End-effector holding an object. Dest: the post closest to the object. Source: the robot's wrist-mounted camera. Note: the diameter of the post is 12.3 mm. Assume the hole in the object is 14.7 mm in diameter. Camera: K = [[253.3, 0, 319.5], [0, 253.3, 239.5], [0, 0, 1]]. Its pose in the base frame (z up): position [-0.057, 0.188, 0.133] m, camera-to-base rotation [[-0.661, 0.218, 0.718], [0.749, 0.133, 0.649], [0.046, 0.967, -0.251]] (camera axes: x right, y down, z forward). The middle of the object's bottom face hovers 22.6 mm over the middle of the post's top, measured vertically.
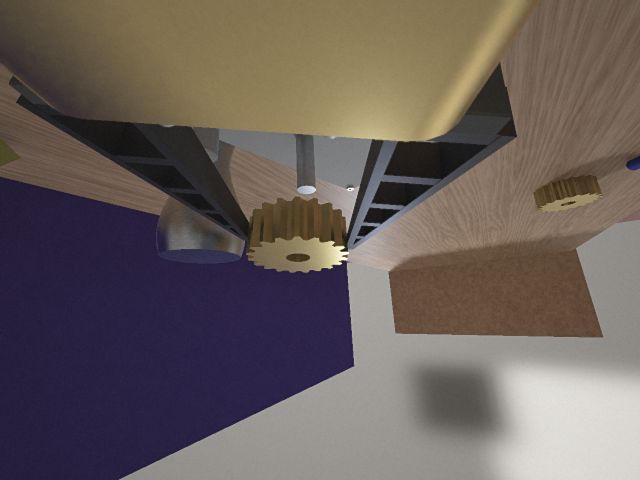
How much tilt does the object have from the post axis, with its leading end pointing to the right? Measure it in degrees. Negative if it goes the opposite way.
1

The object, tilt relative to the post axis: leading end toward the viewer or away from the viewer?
away

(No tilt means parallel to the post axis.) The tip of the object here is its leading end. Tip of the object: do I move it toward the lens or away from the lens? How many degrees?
Toward the lens, 10°

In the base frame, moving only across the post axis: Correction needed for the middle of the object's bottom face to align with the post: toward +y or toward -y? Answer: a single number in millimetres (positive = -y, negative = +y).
-4.3

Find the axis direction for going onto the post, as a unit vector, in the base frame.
[0.00, 0.00, -1.00]

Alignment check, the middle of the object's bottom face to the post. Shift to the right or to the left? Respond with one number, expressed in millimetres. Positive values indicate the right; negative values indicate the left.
5.9

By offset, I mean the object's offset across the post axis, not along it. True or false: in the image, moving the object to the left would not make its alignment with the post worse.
False

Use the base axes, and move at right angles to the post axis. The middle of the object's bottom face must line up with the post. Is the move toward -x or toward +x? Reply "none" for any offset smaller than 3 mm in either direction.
-x
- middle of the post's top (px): x=306, y=190
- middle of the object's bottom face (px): x=298, y=223
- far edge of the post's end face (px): x=306, y=194
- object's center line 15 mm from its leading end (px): x=298, y=244
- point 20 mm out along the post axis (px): x=307, y=218
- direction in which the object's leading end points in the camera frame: [-0.03, -0.91, 0.41]
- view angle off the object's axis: 62°
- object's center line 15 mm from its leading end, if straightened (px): x=298, y=246
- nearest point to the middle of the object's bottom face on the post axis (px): x=307, y=222
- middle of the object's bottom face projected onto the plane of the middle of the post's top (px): x=297, y=190
